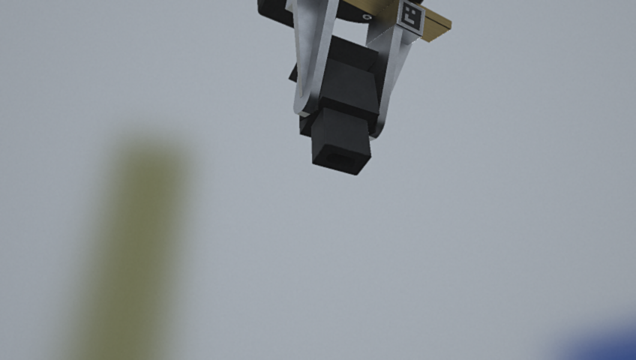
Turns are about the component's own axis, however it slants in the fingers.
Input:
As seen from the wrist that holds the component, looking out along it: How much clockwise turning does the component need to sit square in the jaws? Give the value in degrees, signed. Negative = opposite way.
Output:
-6

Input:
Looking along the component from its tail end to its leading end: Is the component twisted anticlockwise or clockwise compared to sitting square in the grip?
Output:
Clockwise

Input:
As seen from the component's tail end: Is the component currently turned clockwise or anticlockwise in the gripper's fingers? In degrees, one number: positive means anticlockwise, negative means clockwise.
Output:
-6
